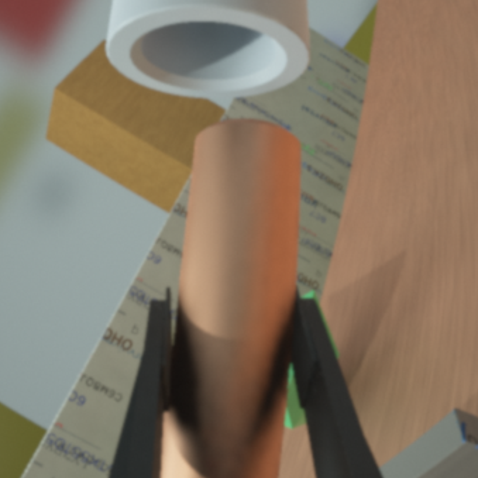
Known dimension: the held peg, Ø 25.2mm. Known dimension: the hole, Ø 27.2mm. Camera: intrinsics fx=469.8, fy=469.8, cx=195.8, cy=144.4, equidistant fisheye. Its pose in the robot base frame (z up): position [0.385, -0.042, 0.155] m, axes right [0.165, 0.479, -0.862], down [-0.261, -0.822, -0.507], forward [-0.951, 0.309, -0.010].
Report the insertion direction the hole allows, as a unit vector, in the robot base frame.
[0.00, 0.90, 0.44]
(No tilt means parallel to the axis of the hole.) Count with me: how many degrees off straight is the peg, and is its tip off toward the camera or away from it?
8 degrees, away from the camera.
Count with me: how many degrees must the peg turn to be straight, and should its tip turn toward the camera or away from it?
8 degrees, toward the camera.
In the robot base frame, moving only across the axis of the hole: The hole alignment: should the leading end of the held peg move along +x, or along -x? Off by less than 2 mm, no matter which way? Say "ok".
+x
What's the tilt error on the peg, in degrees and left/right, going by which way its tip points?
3° right
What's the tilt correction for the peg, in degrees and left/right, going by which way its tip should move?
3° left
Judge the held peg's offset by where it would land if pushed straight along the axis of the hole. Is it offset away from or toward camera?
Away
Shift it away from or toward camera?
Toward
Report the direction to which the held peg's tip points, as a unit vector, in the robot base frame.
[-0.12, 0.92, 0.37]
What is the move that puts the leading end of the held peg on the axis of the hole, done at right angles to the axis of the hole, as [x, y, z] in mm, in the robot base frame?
[21.2, -6.3, 12.9]
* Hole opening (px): [207, 61]
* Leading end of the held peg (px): [248, 138]
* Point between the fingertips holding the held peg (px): [230, 311]
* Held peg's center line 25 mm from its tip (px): [241, 241]
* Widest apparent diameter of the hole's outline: 137 px
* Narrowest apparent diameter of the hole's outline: 60 px
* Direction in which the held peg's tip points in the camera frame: [0.10, -0.91, 0.40]
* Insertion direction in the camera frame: [0.05, -0.96, 0.27]
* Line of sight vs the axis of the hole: 64°
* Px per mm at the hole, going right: 5.0
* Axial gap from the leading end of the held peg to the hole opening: 8.5 mm
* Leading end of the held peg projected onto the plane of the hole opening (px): [249, 105]
